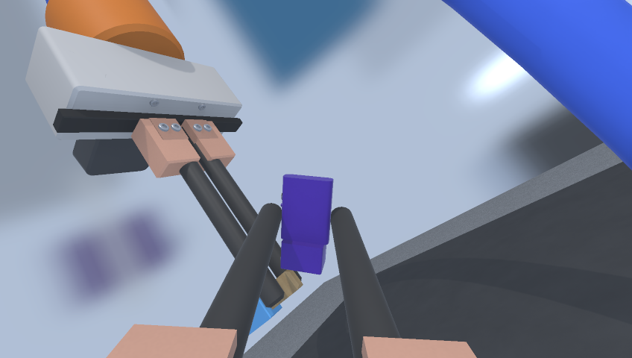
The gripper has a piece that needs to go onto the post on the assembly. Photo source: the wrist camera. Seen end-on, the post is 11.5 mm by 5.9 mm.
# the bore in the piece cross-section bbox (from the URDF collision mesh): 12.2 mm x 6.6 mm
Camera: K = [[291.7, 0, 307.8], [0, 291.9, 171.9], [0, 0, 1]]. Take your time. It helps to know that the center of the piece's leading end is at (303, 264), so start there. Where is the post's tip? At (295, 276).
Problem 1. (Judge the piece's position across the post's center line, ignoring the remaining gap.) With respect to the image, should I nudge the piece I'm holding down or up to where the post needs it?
down
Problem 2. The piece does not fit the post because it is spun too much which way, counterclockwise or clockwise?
counterclockwise
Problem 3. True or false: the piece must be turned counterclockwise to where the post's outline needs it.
False
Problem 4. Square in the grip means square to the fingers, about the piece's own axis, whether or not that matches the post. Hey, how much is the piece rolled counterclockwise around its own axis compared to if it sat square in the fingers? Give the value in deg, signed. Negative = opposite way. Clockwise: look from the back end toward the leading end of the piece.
-11
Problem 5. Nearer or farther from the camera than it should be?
farther
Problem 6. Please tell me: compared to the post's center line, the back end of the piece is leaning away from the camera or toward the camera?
toward
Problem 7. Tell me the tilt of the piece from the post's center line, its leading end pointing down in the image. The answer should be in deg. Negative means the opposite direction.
41
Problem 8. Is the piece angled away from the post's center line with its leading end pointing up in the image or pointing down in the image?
down
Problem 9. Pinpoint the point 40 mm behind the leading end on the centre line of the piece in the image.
(307, 190)
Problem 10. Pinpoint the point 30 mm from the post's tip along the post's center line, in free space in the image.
(332, 246)
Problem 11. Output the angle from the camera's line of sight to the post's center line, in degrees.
49°
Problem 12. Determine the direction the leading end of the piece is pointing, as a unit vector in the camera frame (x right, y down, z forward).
[-0.05, 0.98, 0.20]
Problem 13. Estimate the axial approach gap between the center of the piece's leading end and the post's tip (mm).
8.2 mm
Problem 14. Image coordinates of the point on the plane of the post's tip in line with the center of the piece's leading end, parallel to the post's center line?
(294, 272)
